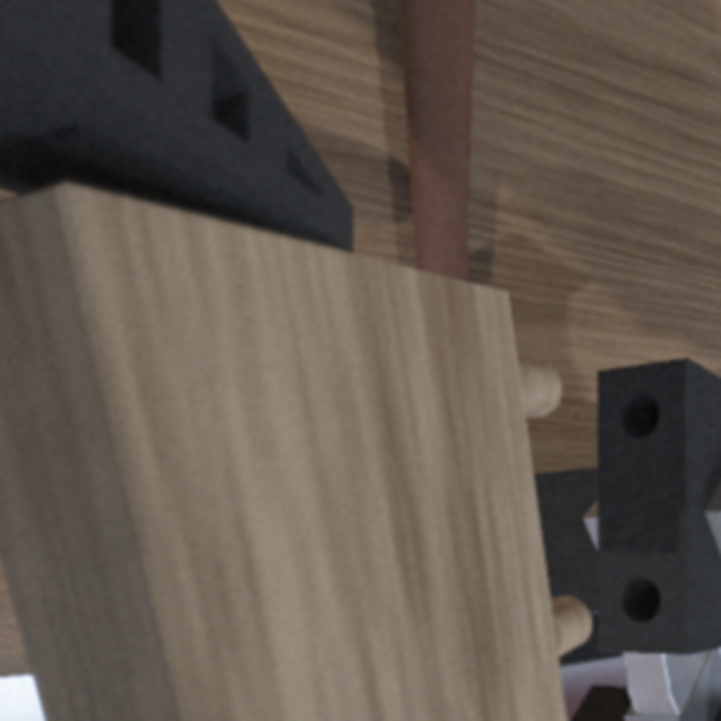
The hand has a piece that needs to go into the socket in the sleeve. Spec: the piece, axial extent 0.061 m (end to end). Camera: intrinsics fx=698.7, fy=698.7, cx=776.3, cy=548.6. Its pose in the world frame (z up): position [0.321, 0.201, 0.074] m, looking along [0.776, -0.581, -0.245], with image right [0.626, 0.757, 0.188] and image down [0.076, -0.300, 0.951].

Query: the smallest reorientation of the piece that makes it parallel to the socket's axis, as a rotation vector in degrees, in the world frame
[-4, -13, 1]
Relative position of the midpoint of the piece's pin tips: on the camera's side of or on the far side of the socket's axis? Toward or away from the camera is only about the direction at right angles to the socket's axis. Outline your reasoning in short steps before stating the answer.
Leading end at (556, 507), socket at (640, 507)
Gap along the axis ≈ 29.2 mm
Pushed straight in, it lands at (654, 520)
Its miss has a component of 16.0 px towards the camera
Scale that way ≈ 4.4 px/mm
Offset = 16.0 / 4.4 = 3.6 mm
=> camera's side
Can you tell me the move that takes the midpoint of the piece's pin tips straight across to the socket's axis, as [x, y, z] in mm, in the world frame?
[-1.1, -2.2, -3.4]
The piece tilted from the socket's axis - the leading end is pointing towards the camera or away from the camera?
away
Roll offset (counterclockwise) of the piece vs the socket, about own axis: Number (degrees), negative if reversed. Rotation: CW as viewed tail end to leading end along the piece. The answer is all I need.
0
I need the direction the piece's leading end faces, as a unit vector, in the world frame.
[0.89, -0.27, -0.35]
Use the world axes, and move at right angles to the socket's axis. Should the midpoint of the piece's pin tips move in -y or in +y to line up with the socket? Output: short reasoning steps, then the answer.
Move down in the image ≈ -2.2 mm, along [0.00, -0.42, 0.91]
Move away from the camera ≈ 3.6 mm, along [-0.30, -0.87, -0.40]
y: -2.2 × -0.42 + 3.6 × -0.87 = -2.2 mm
=> -y
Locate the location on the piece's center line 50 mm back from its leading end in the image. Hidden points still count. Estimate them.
(227, 580)
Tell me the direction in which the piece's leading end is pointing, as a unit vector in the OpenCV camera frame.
[0.29, -0.19, 0.94]
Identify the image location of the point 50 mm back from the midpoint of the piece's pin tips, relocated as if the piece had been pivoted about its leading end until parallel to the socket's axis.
(187, 457)
